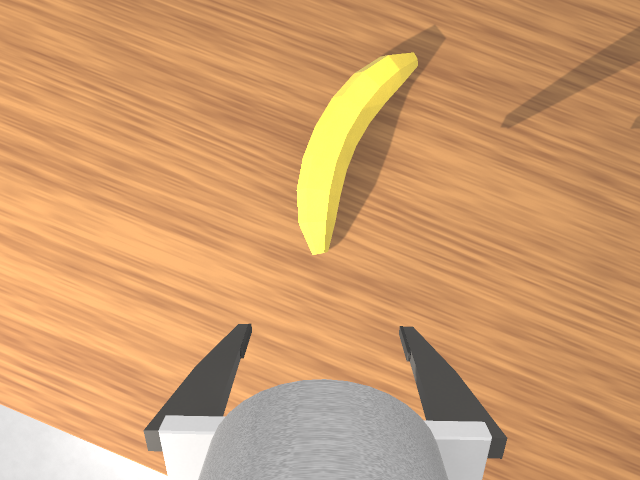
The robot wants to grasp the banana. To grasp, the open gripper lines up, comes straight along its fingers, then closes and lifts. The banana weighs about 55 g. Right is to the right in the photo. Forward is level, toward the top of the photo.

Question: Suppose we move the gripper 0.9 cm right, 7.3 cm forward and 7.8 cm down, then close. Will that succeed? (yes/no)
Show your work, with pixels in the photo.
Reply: Open fingertips: (290, 191) and (389, 192)
Their height above the table: 0.4 cm
Way in: clear.
The fingers overlap it by 2.0 cm from their tips.
Width at the pads: 2.7 cm
Once gripped, the pads press on it head-on.
Weight: about 55 g
Center of mass: (343, 140)
The pads can hold that.
Answer: yes

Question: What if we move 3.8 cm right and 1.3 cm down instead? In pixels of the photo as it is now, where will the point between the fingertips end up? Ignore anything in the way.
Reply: (407, 323)

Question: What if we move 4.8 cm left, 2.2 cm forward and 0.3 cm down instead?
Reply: (217, 276)

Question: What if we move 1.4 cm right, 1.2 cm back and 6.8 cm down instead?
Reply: (348, 328)

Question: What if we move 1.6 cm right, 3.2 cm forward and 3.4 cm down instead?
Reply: (356, 254)

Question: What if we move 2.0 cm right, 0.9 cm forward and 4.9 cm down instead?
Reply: (360, 296)

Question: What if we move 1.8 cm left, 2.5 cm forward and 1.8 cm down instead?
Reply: (287, 267)

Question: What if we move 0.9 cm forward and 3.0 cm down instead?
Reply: (325, 300)
